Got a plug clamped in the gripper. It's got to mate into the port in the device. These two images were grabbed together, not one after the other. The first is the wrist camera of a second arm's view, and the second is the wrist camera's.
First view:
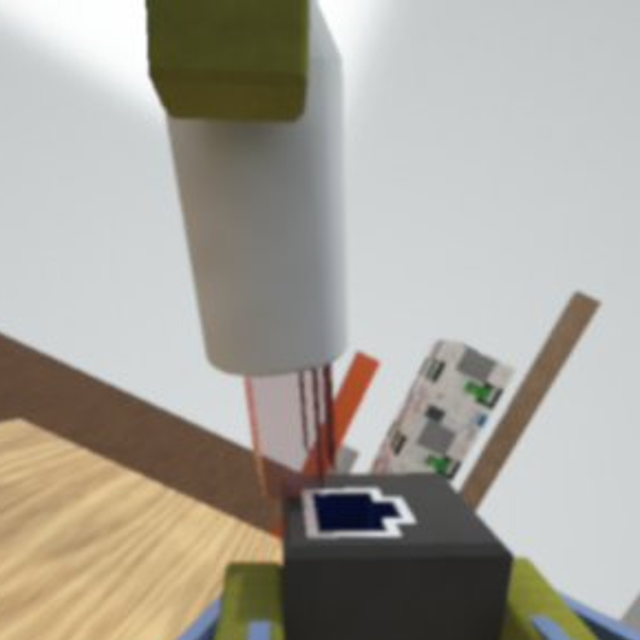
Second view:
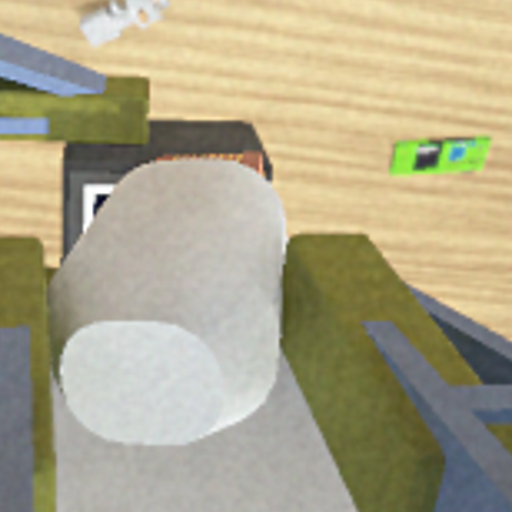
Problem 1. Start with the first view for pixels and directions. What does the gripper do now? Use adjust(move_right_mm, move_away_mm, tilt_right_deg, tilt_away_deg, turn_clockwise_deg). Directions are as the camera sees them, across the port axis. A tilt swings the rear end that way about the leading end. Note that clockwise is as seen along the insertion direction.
adjust(6.9, -6.7, 4, 13, 9)
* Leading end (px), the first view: (286, 472)
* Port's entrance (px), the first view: (346, 510)
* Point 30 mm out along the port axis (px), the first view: (356, 197)
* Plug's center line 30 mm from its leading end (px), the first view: (258, 180)
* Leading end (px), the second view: (211, 182)
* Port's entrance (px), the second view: (144, 223)
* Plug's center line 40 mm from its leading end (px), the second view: (148, 357)
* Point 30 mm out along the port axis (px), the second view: (155, 375)
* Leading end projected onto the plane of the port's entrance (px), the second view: (209, 174)
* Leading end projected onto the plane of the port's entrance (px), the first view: (286, 490)
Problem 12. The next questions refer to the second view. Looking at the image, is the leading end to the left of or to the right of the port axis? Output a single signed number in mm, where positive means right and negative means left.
8.3
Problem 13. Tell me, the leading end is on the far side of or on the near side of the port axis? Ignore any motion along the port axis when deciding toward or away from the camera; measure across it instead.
Near side
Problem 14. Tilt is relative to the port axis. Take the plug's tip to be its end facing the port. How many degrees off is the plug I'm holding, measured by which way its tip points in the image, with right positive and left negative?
11°
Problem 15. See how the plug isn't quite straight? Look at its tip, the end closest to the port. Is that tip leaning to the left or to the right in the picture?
Right
